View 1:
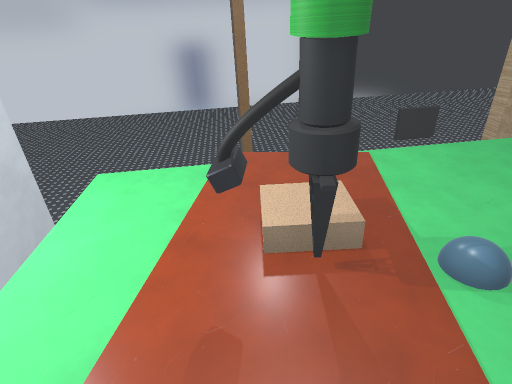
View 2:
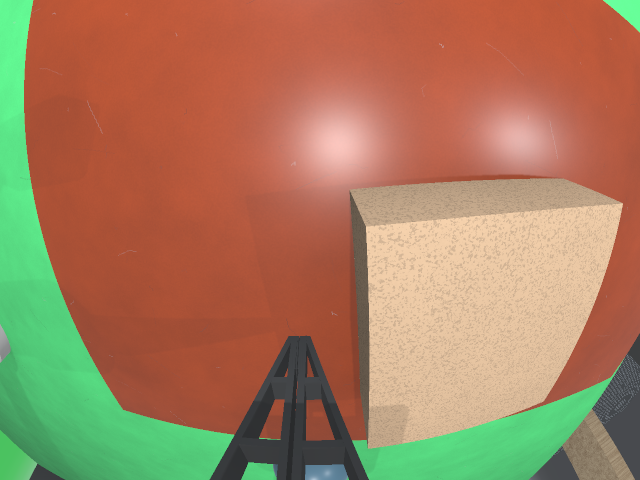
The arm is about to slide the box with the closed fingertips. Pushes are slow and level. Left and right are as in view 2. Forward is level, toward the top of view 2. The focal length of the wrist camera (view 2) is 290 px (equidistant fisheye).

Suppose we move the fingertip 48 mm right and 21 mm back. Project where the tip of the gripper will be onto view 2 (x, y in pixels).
(398, 368)

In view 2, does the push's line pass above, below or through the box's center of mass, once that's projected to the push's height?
Below it

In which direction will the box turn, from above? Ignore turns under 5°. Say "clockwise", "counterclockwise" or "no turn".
counterclockwise

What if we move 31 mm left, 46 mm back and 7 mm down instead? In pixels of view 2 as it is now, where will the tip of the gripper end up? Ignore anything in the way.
(248, 389)

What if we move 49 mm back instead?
(303, 403)
